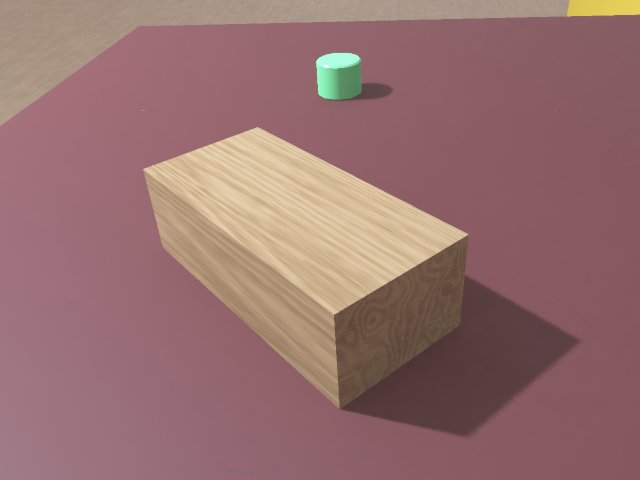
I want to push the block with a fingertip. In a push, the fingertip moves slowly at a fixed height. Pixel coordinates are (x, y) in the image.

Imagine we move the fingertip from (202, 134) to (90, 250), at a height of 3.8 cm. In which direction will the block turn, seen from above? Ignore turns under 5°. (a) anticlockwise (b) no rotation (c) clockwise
a
